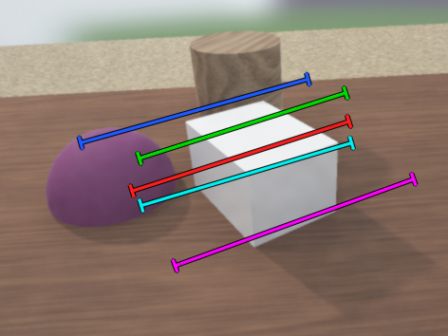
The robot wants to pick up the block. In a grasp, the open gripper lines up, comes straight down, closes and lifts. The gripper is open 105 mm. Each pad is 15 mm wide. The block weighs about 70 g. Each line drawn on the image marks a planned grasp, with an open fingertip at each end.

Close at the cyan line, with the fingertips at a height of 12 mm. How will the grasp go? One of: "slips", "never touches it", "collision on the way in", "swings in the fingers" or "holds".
holds
